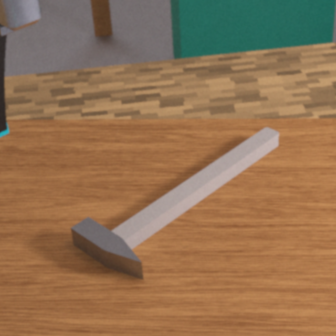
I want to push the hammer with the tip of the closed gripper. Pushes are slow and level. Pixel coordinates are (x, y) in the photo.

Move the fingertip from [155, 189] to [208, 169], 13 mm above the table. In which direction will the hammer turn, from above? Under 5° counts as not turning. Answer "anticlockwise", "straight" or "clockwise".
straight
